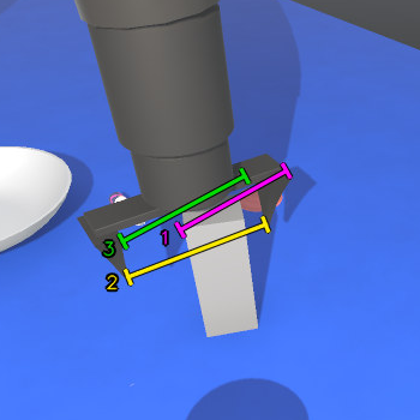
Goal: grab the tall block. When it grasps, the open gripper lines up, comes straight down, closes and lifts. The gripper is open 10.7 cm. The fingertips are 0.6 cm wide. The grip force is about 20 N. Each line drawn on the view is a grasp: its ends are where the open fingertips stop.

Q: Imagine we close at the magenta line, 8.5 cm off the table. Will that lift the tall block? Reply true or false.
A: false
